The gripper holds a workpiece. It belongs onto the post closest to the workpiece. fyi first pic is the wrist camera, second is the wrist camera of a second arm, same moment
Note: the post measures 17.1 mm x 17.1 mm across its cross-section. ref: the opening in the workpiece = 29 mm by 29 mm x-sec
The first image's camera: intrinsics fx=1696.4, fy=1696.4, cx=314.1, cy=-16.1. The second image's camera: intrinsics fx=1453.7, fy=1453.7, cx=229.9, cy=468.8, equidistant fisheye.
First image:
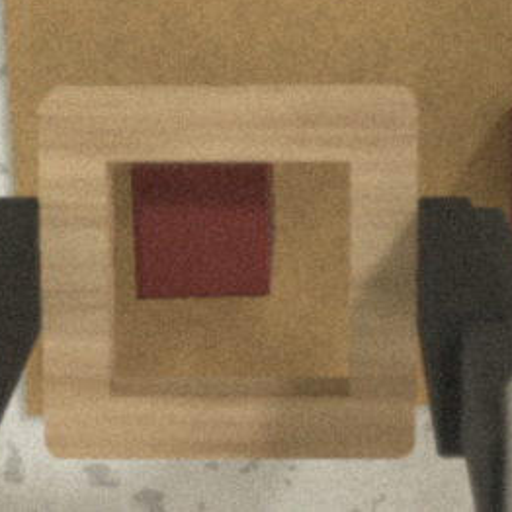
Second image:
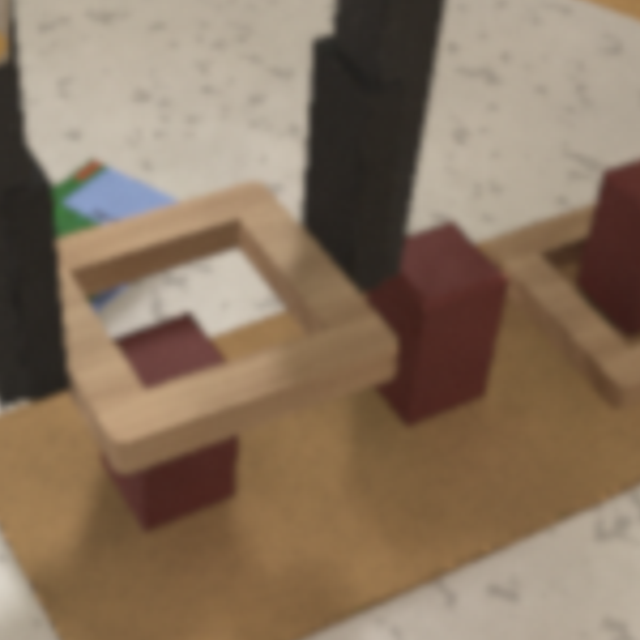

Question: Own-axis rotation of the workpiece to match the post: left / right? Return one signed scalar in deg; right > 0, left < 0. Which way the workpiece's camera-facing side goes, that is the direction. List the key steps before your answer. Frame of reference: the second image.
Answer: Across its leading end, its midline runs from (57,376) to (325,287)
Matched to the post, that would run from (59,379) to (323,285)
So it's rolled about 2° left
Final answer: 2
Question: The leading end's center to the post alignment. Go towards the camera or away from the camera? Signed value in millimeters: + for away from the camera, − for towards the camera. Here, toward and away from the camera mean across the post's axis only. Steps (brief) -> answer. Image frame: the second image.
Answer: The second image: leading end at (195,330), post at (165,356)
The first image: leading end at (231,264), post at (200,236)
Let g be the gap along the axis, d the offset away from the second image's camera, and s the offset to the right in the second image
s ≈ 4.6 mm
In the second image it looks 3.9 mm out along the axis: 0.7 g + 0.71 d - 0.01 s = 3.9
In the first image it looks 2.6 mm out along the axis: 0.32 g - 0.93 d + 0.21 s = 2.6
Solving: g = 5.5 mm, d = 0.1 mm
Final answer: -0.1
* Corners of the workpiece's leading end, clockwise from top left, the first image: (45,85), (414,84), (412,438), (52,438)
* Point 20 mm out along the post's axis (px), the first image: (188,290)
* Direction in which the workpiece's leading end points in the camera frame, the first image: [0.00, -0.13, 0.99]
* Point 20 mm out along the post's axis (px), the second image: (163,259)
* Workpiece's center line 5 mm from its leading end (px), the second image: (194,305)
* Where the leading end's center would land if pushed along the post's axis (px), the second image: (195,355)
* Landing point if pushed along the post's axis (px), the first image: (233,249)
